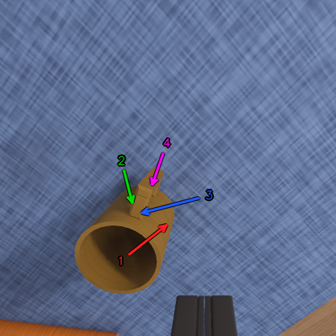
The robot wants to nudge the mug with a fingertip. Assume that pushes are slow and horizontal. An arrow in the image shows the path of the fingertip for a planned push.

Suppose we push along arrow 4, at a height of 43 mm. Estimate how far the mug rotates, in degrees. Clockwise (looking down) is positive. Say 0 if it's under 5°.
0
